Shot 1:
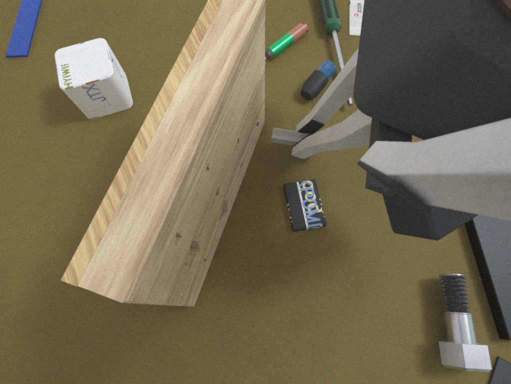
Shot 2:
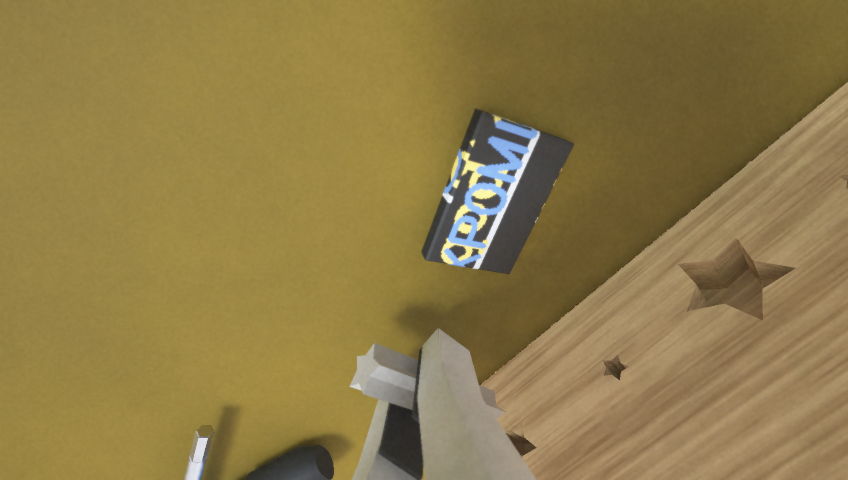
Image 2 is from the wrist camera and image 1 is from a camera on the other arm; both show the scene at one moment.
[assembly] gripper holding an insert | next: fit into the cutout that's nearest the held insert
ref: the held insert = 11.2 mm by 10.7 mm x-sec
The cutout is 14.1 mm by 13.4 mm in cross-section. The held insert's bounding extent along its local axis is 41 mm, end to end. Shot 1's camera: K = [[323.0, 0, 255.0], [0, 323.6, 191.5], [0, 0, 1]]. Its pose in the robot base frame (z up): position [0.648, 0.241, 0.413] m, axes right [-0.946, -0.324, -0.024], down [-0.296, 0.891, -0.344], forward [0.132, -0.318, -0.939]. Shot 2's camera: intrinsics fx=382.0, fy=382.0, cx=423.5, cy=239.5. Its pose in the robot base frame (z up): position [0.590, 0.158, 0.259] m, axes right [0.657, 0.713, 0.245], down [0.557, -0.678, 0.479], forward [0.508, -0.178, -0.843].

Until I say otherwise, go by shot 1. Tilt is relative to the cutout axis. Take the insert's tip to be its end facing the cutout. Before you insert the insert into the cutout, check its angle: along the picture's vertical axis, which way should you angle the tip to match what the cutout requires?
Up
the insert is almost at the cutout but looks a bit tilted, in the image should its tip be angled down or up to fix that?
its tip should be angled up.
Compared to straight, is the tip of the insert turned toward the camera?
Yes
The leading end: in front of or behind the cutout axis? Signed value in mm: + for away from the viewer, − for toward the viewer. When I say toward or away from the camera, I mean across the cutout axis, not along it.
2
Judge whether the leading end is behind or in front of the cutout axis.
Behind
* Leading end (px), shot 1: [272, 134]
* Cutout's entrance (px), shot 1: [257, 124]
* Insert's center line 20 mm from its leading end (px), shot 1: [298, 138]
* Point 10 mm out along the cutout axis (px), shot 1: [270, 127]
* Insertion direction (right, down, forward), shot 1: [-0.95, -0.30, 0.13]
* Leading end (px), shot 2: [488, 412]
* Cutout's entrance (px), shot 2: [513, 445]
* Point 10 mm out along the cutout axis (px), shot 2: [493, 435]
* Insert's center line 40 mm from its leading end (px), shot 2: [369, 370]
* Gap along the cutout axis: 13 mm
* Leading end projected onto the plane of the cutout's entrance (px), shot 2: [513, 427]
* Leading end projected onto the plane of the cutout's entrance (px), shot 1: [256, 129]
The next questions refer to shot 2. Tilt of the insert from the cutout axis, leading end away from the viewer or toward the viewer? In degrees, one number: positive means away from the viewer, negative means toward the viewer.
-4
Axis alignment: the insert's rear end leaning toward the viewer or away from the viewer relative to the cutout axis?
Away
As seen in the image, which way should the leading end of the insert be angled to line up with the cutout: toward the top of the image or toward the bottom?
bottom
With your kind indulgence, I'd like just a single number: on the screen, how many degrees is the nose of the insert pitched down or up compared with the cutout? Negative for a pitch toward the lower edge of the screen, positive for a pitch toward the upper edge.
+7°
